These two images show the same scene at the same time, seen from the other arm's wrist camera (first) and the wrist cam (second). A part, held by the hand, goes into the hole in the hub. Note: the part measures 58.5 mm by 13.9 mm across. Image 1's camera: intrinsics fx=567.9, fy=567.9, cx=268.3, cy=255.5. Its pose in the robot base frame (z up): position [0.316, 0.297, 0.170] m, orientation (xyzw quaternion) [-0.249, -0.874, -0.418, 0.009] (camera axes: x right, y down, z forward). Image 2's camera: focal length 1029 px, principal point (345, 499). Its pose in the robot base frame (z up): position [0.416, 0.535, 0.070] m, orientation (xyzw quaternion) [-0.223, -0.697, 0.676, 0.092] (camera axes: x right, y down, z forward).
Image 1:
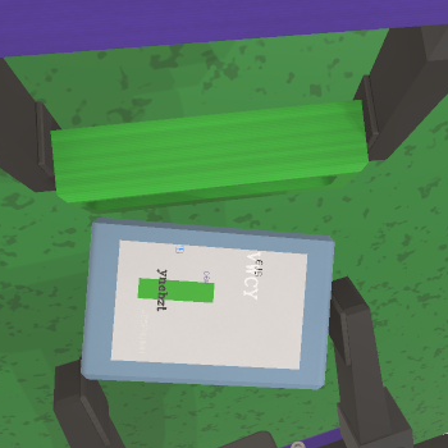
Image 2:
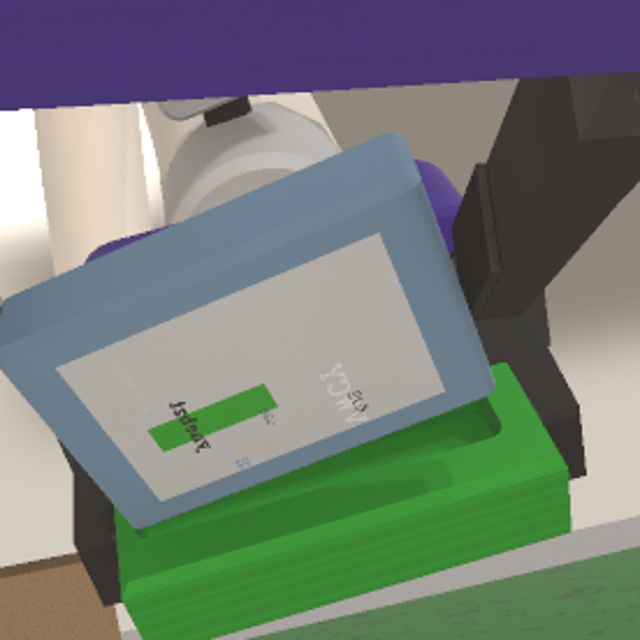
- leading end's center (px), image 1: (216, 227)
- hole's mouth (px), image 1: (212, 193)
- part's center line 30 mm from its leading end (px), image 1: (207, 347)
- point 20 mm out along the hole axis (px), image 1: (221, 275)
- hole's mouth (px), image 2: (312, 456)
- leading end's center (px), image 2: (307, 438)
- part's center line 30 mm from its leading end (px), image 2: (219, 288)
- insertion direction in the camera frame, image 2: [0.19, 0.70, 0.69]
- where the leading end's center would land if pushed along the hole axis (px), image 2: (318, 475)
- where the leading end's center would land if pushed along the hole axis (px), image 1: (212, 196)
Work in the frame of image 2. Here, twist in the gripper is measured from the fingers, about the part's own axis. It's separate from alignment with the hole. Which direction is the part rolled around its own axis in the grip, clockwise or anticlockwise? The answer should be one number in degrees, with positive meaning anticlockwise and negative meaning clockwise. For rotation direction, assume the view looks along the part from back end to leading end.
1
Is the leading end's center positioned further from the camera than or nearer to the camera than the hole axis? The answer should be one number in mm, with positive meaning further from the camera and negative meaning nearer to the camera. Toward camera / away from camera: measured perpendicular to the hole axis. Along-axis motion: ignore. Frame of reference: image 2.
-4.8
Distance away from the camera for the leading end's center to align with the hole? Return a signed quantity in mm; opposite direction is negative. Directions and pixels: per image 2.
4.8
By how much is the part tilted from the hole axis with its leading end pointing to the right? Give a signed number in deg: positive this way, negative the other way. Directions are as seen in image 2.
11
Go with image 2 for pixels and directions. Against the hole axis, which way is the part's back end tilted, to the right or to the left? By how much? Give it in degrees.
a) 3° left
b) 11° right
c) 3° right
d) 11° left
d
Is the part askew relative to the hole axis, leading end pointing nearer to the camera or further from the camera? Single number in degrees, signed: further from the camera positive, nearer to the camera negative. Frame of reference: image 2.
1
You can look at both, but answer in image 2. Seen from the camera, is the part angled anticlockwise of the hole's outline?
No
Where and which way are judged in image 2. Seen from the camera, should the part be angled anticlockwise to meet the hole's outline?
Yes
